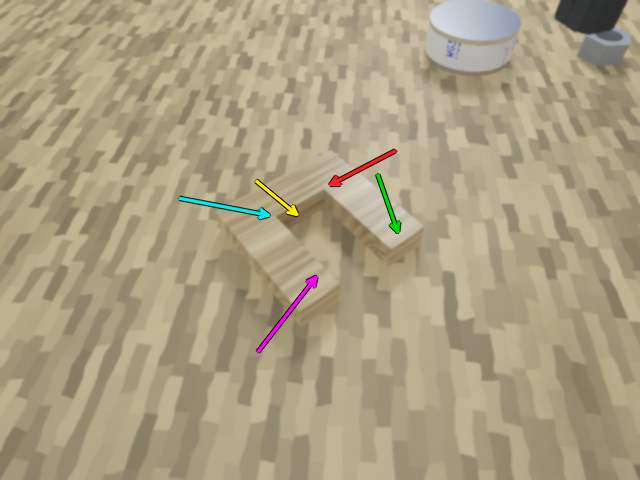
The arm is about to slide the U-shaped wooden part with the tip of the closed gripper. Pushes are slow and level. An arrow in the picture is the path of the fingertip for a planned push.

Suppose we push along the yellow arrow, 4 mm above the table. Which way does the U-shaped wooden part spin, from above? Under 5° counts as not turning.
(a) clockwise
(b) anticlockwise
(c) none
c
